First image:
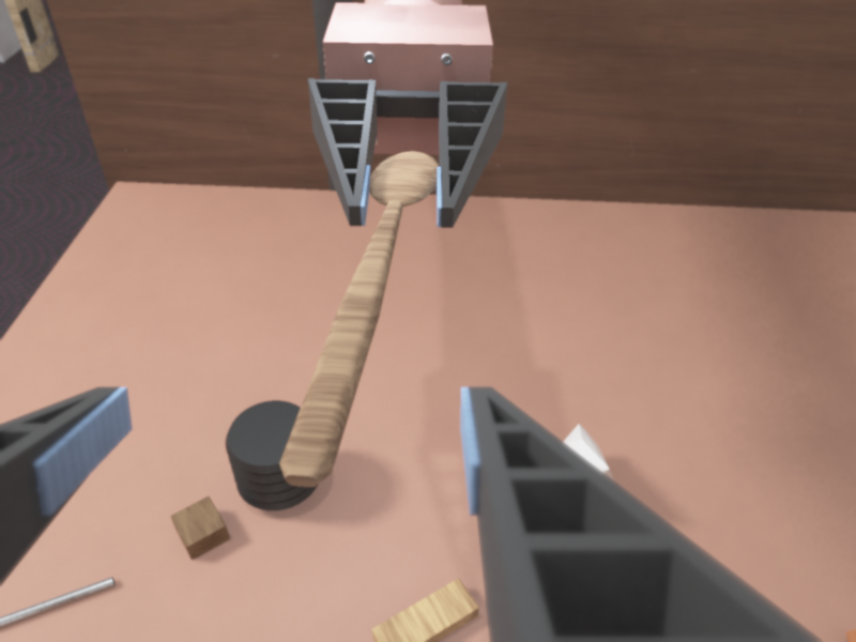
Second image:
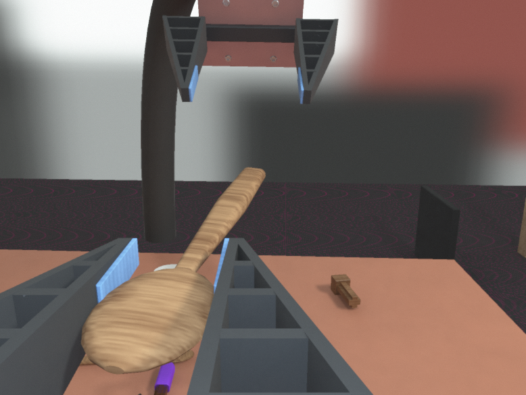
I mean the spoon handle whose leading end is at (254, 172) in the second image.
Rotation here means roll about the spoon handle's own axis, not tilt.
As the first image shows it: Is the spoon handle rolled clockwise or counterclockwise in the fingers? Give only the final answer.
counterclockwise
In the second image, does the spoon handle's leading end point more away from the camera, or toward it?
away
